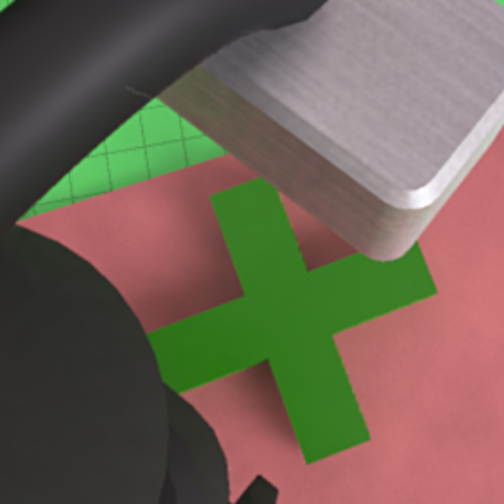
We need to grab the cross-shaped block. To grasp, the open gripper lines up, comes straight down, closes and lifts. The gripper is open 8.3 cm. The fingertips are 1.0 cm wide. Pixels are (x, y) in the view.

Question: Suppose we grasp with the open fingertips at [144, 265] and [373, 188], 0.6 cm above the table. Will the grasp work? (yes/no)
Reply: yes
